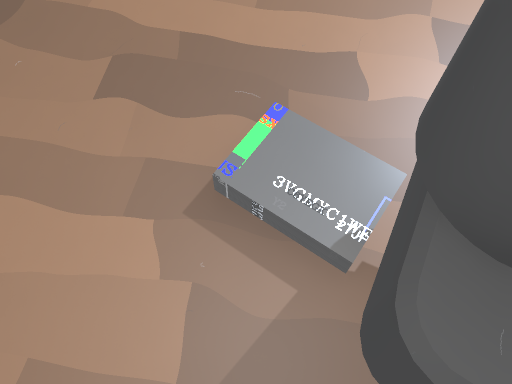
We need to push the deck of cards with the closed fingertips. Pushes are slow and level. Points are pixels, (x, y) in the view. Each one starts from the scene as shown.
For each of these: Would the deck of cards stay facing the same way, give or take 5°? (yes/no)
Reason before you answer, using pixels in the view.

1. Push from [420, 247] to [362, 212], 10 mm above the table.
Center of mass: [308, 182]
The line of the push goes through the center of mass.
That leaves almost no lever to turn it.
Answer: yes

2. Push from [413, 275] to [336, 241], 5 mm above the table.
Center of mass: [308, 182]
Looking along the push, its line passes 25 mm left of the center of mass.
Pushing on the left turns it clockwise.
Answer: no

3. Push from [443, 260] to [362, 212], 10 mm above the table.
Center of mass: [308, 182]
The line of the push goes through the center of mass.
That leaves almost no lever to turn it.
Answer: yes
